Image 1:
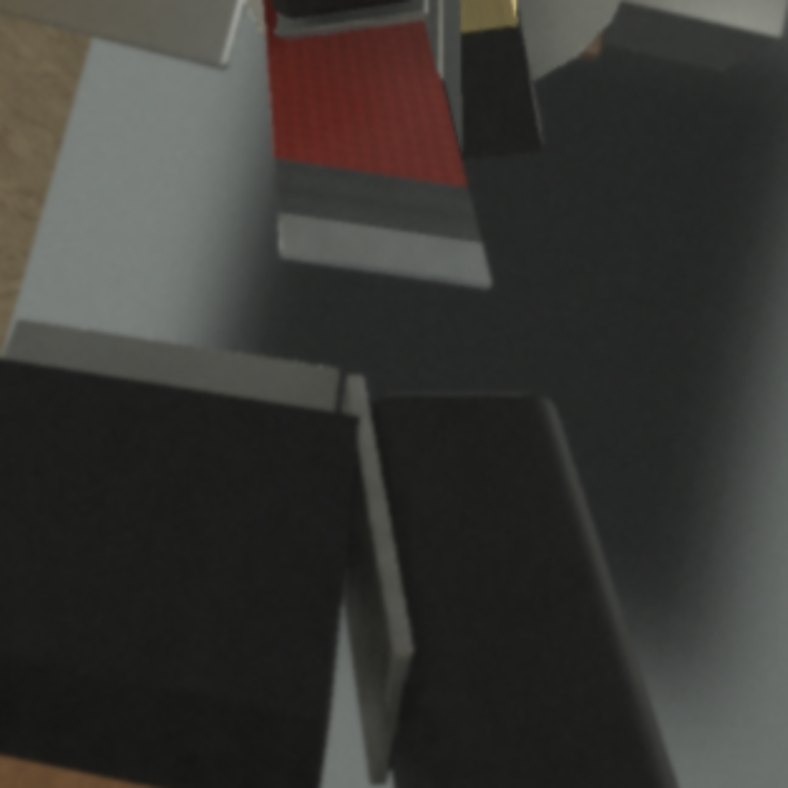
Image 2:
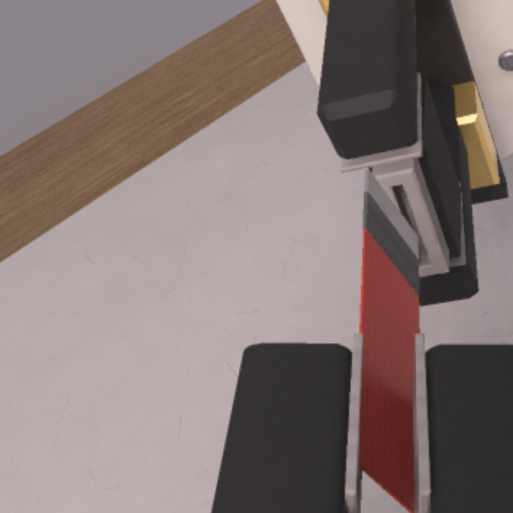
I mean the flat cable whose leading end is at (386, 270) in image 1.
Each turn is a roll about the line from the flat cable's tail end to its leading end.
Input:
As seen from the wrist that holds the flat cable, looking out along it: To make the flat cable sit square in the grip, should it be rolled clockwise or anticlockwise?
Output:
clockwise

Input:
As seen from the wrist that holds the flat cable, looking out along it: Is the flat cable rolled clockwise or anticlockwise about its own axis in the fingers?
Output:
anticlockwise
